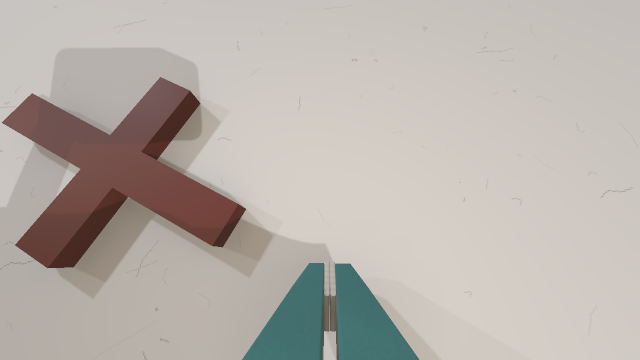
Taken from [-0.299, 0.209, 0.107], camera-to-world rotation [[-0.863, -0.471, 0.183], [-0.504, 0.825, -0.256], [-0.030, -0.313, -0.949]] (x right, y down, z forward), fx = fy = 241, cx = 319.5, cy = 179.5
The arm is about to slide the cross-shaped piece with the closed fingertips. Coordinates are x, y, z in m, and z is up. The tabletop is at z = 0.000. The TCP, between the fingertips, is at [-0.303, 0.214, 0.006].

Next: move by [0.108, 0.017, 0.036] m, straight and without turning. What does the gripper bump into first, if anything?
Nothing

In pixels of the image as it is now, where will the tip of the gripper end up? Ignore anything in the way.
[4, 148]
